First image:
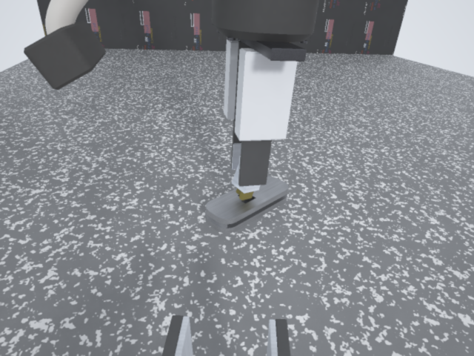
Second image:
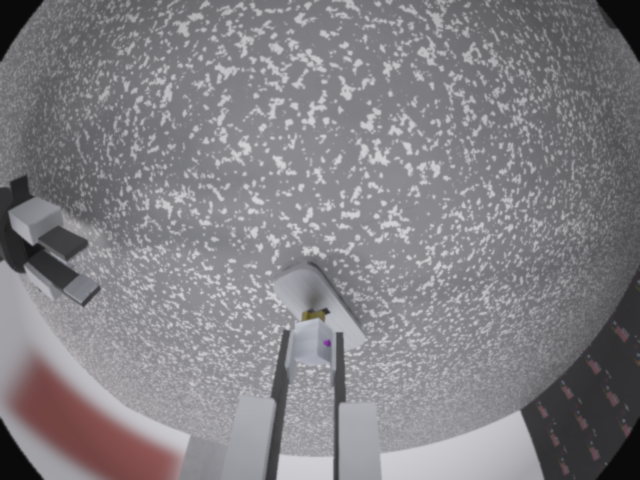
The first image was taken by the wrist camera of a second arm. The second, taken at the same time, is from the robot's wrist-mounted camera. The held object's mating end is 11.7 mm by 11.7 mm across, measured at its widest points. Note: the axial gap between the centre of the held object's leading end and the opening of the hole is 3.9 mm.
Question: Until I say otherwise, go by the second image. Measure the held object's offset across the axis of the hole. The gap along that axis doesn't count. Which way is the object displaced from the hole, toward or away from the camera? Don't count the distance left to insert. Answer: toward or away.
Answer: toward
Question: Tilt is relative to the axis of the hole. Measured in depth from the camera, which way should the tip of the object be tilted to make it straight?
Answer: Away from the camera
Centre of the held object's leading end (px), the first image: (241, 195)
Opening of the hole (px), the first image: (245, 197)
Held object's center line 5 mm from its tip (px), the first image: (243, 190)
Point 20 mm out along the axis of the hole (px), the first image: (246, 176)
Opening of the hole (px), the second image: (319, 313)
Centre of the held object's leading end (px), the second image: (315, 314)
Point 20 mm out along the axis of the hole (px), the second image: (319, 338)
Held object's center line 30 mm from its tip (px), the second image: (312, 360)
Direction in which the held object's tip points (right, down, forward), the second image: [0.03, -0.67, 0.74]
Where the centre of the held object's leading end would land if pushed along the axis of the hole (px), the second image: (315, 309)
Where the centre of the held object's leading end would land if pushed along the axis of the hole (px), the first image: (241, 199)
